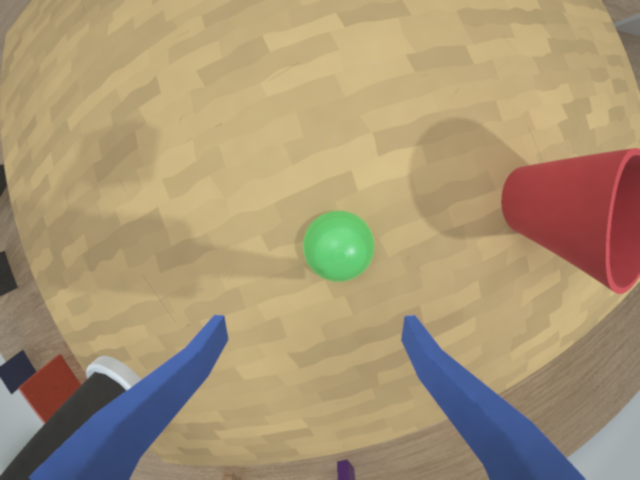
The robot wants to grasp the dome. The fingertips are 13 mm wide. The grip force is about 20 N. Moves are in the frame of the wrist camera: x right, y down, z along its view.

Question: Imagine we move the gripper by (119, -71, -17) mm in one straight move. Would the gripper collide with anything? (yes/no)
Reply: yes

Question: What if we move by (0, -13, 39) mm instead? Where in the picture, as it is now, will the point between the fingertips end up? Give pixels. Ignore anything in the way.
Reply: (315, 287)

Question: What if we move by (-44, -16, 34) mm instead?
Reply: (236, 281)
